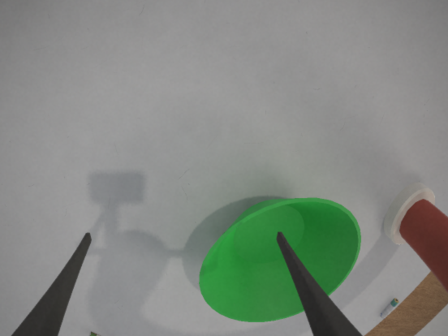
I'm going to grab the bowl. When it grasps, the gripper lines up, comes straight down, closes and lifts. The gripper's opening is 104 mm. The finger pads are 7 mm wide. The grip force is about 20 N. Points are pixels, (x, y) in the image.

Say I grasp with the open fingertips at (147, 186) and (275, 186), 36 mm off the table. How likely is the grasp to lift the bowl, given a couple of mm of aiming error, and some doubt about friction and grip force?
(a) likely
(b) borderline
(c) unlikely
c
